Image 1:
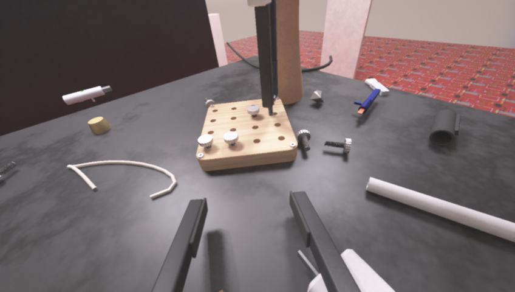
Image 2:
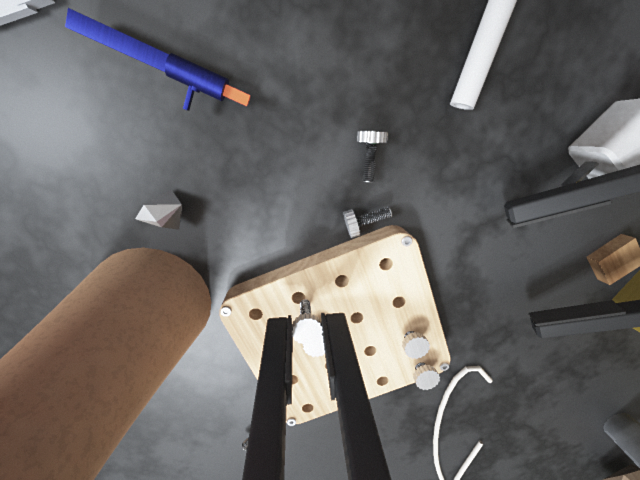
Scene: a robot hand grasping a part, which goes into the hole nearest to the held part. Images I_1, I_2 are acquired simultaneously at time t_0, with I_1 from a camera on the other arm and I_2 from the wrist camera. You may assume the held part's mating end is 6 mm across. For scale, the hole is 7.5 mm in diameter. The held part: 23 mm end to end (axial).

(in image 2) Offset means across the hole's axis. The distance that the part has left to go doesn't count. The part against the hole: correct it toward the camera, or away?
toward the camera
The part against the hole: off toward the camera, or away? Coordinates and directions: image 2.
away
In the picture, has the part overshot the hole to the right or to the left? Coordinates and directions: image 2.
It has overshot to the right.
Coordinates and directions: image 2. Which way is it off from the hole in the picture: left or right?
Right
